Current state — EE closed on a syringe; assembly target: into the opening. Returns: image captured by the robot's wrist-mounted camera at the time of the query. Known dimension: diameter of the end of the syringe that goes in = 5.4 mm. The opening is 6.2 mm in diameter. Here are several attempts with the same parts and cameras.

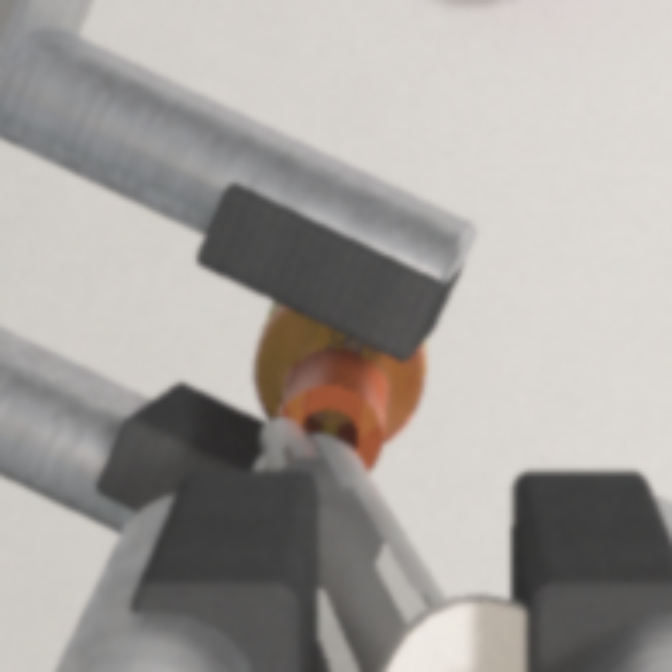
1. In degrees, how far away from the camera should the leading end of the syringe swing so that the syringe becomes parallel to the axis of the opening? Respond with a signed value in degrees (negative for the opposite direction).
-3
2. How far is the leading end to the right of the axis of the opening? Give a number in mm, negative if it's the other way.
-5
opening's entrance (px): (328, 438)
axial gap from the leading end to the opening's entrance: 2 mm

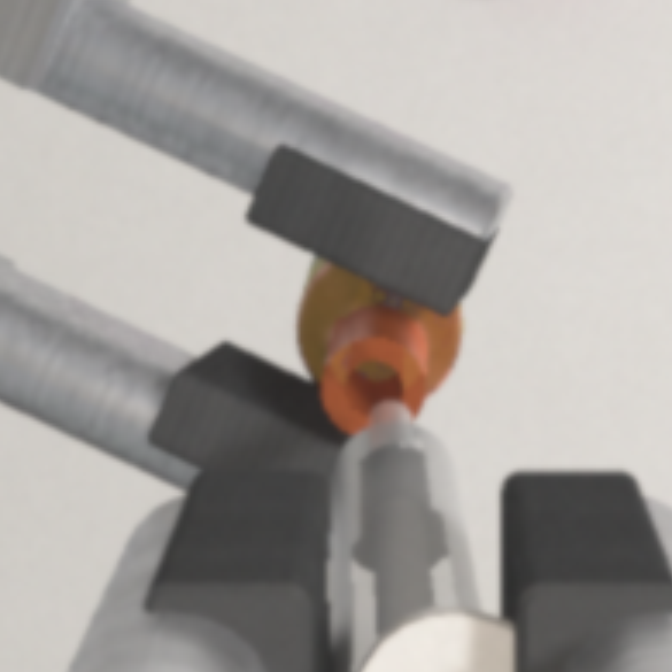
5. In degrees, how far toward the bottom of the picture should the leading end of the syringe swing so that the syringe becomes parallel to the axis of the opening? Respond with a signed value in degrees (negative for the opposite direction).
1
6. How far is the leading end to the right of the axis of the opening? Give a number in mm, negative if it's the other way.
2
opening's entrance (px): (373, 388)
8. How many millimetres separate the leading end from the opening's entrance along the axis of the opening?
Can't tell exactly when looking along the axis: probably 0 to 13 mm. A look from the side would help.

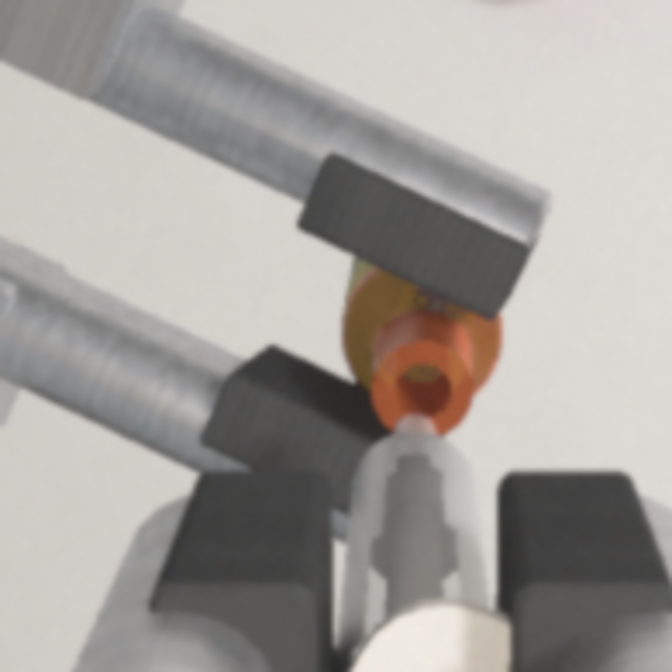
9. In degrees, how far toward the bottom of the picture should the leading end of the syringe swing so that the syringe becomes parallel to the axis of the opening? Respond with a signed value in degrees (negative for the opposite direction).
0
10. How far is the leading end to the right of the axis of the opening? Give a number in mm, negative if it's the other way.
-1
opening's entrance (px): (422, 390)
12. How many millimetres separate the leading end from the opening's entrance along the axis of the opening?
Can't tell exactly when looking along the axis: probably 0 to 19 mm. A look from the side would help.

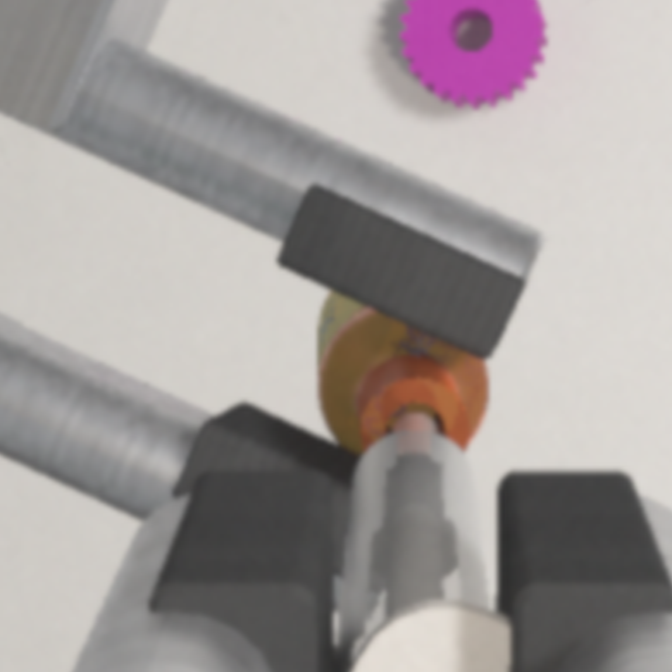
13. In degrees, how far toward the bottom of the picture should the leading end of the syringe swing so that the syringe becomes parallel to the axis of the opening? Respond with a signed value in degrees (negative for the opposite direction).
5
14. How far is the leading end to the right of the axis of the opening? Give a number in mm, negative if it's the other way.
0
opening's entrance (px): (415, 432)
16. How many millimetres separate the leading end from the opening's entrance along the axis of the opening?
Can't tell exactly when looking along the axis: probably 0 to 4 mm. A look from the side would help.

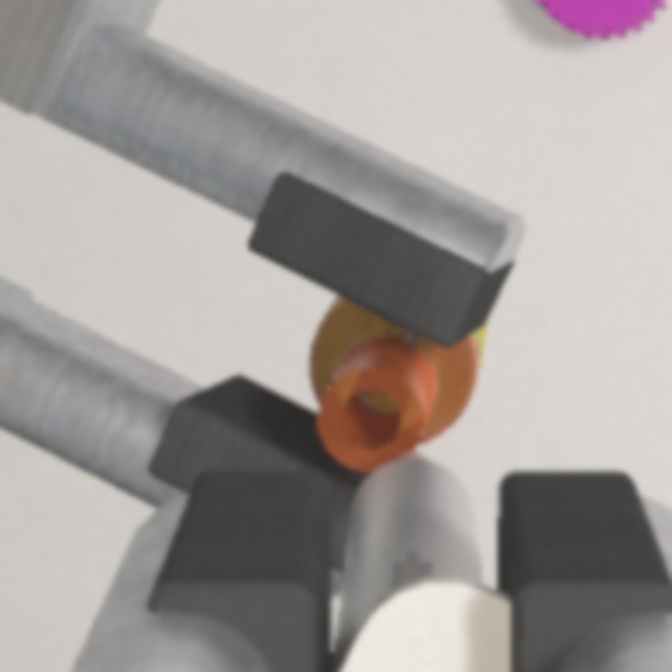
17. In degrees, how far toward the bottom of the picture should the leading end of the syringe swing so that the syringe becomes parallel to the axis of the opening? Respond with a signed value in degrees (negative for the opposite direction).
-2
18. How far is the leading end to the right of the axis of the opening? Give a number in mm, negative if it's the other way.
5
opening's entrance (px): (370, 419)
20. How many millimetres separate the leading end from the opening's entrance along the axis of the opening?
Can't tell exactly when looking along the axis: probably 0 to 8 mm. A look from the side would help.
